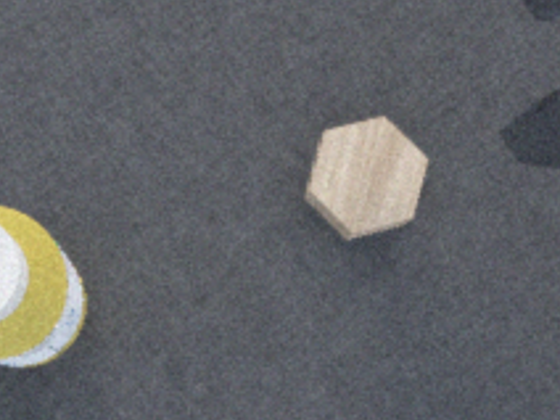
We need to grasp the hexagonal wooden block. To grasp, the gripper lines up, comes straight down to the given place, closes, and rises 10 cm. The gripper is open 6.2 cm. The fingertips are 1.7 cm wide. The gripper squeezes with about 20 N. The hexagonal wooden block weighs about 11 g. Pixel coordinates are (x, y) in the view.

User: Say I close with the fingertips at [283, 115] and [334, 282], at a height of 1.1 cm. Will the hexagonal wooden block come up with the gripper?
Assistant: No
